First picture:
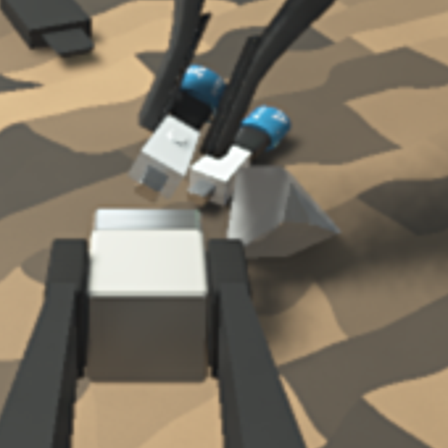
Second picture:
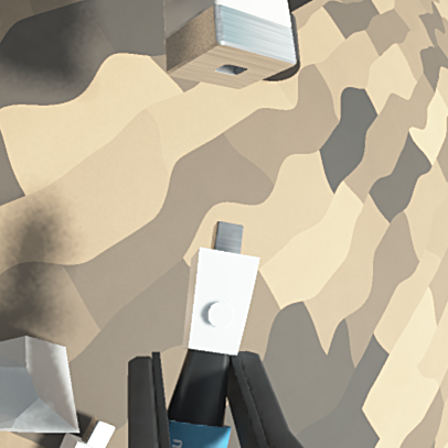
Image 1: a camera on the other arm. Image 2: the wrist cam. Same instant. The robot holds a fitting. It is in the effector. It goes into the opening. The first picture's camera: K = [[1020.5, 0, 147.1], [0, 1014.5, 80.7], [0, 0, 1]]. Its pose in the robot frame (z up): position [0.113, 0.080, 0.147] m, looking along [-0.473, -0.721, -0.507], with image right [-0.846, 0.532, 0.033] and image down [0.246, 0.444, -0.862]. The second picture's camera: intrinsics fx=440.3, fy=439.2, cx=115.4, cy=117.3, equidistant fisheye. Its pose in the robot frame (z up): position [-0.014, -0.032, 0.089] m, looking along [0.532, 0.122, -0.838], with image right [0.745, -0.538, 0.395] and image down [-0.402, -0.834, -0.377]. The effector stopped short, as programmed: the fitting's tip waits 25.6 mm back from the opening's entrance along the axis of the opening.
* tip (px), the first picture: (146, 192)
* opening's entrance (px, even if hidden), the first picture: (147, 250)
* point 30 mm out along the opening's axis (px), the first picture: (147, 168)
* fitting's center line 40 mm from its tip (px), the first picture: (204, 85)
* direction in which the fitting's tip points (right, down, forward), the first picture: [-0.31, 0.50, -0.81]
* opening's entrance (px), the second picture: (231, 69)
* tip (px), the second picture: (228, 225)
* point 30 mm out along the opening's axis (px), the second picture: (239, 252)
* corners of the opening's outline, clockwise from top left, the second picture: (213, 70), (226, 63), (249, 69), (235, 75)
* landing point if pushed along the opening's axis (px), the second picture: (221, 75)
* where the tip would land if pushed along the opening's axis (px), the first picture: (146, 266)
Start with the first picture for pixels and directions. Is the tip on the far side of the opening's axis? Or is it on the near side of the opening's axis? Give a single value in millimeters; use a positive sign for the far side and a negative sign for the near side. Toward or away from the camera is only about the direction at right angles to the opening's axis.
3.0
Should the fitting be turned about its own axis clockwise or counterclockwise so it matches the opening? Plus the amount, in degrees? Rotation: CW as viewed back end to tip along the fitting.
clockwise, 26°
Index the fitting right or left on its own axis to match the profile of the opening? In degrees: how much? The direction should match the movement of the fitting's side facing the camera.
left, 26°
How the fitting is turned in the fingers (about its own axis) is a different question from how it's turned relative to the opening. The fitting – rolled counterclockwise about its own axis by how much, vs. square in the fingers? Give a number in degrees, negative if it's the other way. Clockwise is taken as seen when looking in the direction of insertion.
-2
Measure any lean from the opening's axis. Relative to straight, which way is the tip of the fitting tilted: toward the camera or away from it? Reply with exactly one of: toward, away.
away
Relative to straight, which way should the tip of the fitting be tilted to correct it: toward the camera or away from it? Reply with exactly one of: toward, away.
toward
